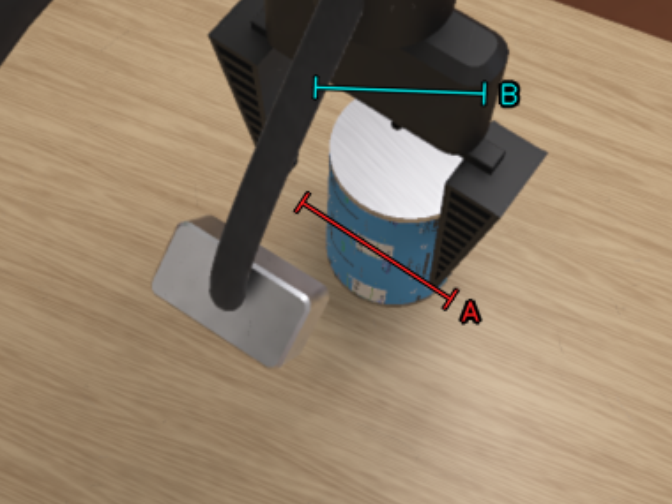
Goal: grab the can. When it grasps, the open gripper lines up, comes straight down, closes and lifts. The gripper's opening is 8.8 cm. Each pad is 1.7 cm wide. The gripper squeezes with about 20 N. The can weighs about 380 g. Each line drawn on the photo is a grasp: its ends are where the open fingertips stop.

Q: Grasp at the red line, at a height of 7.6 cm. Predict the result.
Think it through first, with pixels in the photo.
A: Open fingertips: (302, 202) and (450, 299)
Way in: clear.
The fingers overlap it by 3.4 cm from their tips.
They meet a corner or a slope.
That's too steep for friction to hold.
Answer: It slips out as the fingers close.
